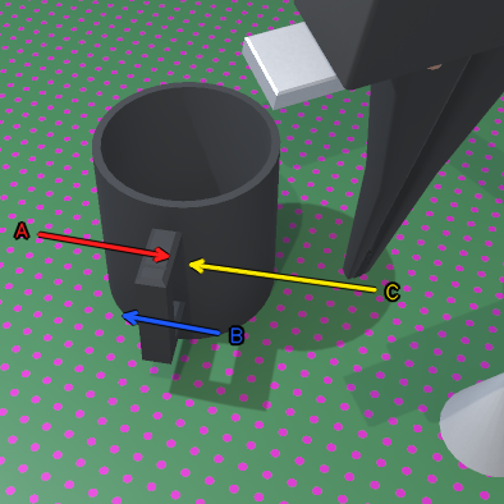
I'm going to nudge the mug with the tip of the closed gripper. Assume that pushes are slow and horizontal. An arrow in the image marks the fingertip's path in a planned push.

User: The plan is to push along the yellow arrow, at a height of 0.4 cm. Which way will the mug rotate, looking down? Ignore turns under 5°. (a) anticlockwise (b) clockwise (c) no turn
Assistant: a
